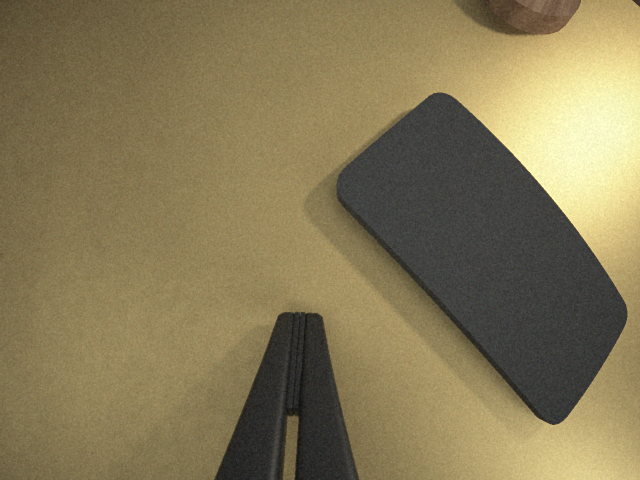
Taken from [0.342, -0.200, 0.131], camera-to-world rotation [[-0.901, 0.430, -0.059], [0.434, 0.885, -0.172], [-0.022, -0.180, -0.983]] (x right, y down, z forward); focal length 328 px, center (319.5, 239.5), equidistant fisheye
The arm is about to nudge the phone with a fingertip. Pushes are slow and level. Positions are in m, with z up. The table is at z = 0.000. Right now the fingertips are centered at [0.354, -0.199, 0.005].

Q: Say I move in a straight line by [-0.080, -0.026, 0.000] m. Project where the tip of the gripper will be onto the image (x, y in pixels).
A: [444, 175]

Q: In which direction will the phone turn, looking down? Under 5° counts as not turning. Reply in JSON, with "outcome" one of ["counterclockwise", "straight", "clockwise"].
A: {"outcome": "clockwise"}

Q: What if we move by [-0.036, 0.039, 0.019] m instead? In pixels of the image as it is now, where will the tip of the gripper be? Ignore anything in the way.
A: [442, 372]

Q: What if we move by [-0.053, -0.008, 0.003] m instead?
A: [414, 237]
